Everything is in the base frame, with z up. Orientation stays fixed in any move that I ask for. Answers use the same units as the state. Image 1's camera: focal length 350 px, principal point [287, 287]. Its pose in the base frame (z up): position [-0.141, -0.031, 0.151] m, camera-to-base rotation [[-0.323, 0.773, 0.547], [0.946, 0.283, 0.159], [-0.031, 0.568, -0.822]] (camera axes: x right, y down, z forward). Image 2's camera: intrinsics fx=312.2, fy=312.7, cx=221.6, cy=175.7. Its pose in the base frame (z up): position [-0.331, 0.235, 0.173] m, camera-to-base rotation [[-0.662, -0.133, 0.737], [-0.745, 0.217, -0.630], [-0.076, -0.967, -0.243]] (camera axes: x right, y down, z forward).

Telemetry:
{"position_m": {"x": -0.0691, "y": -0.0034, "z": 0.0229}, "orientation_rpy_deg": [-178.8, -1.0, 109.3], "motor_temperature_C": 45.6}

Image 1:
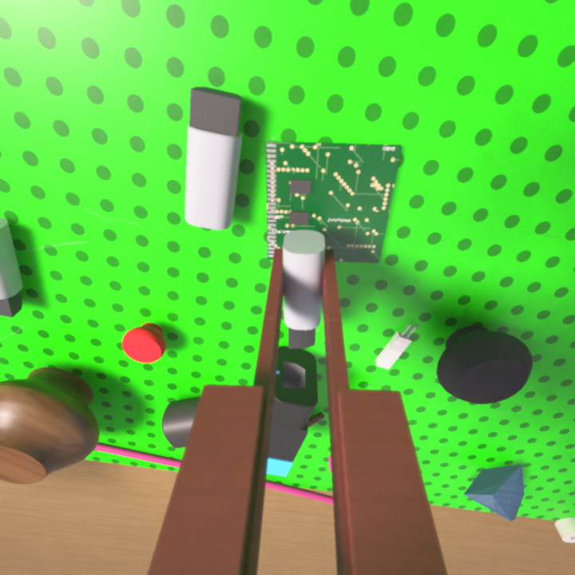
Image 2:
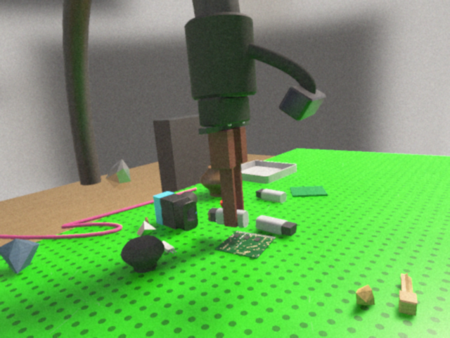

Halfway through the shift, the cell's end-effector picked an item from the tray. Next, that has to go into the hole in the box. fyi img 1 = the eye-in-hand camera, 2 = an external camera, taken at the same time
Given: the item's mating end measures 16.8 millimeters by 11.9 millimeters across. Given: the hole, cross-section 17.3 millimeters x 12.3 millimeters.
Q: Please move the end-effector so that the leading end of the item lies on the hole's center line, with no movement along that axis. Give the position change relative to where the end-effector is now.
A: {"x": -0.0003, "y": 0.0053, "z": -0.0048}

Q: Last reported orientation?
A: [-178.8, -1.0, 109.3]

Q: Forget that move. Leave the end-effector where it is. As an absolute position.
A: {"x": -0.0691, "y": -0.0034, "z": 0.0229}
